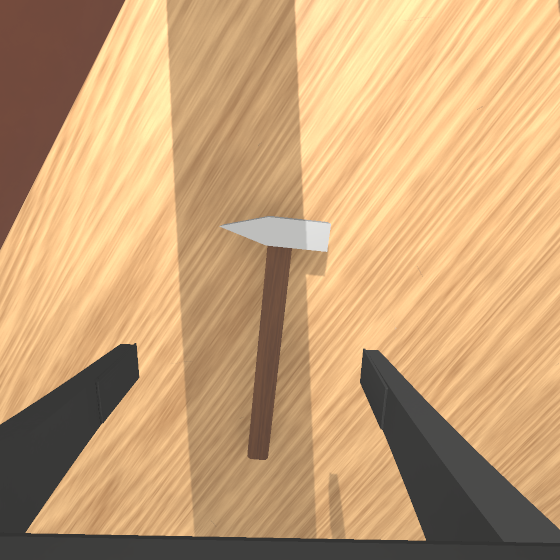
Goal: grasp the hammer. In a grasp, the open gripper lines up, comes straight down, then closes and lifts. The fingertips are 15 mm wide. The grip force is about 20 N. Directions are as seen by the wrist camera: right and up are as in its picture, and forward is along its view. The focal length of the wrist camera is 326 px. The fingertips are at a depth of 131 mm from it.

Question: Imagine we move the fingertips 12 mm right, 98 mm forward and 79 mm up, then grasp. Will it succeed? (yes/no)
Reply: no

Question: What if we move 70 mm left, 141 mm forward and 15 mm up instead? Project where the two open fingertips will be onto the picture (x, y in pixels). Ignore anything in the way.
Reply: [127, 300] and [235, 303]

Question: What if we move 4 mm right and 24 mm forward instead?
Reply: [167, 348] and [356, 352]

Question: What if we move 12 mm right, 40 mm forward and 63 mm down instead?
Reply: [193, 462] and [364, 465]

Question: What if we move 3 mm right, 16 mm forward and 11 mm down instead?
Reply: [159, 376] and [358, 380]
